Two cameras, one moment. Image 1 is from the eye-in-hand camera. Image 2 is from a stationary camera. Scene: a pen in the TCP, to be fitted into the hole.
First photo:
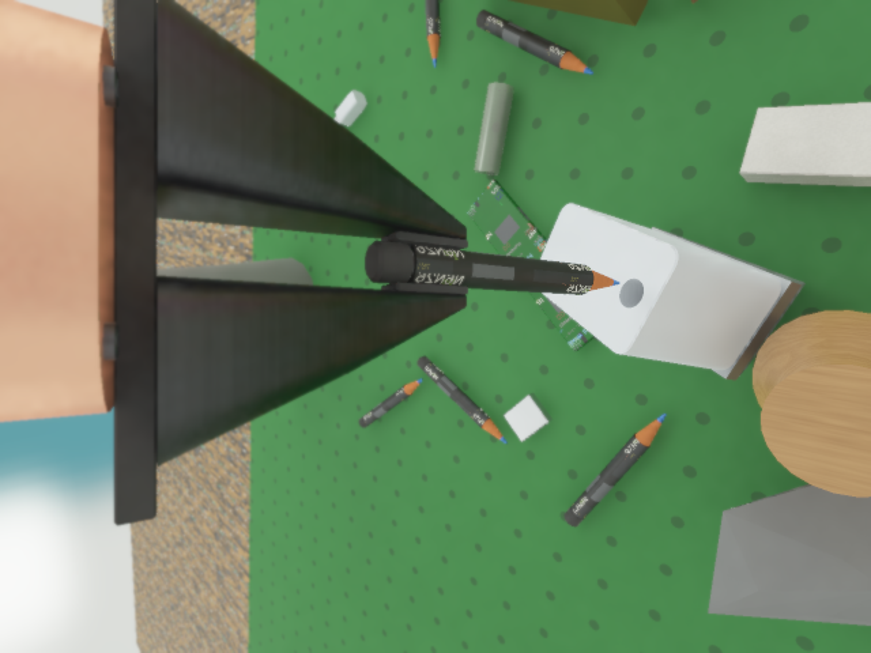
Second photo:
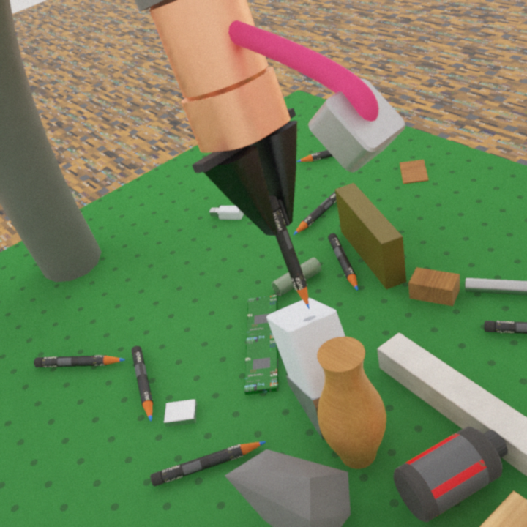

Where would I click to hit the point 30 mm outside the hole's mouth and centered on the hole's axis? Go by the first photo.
(564, 277)
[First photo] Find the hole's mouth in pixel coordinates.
(631, 293)
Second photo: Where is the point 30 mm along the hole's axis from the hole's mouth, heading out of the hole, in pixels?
(296, 282)
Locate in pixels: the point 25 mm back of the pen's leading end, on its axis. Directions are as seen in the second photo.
(298, 280)
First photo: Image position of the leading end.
(618, 283)
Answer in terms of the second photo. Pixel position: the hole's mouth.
(309, 318)
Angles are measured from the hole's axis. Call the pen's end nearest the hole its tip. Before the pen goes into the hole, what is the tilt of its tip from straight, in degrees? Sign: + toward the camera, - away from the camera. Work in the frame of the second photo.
-12°
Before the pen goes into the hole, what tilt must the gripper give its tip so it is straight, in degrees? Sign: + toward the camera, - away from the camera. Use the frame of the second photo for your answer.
+12°
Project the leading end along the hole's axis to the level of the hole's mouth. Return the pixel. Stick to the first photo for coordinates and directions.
(633, 286)
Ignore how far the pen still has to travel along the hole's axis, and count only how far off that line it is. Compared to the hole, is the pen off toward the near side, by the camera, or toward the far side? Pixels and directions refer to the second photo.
Toward the far side, 1.1 mm.
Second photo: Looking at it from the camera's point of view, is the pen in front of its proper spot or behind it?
behind
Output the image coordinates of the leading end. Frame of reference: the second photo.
(309, 308)
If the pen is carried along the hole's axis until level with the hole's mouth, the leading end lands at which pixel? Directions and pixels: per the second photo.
(312, 317)
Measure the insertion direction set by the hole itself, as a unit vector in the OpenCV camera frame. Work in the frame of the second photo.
[0.34, 0.92, 0.18]
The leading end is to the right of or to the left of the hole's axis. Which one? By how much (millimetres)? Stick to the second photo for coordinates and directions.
2.1 mm right
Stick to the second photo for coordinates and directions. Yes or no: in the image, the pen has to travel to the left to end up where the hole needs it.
Yes
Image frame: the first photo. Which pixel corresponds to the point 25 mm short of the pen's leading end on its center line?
(570, 278)
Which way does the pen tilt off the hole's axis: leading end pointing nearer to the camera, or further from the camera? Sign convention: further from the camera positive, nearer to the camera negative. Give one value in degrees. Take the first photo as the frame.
11
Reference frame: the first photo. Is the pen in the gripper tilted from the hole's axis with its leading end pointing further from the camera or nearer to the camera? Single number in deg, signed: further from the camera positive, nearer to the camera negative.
11
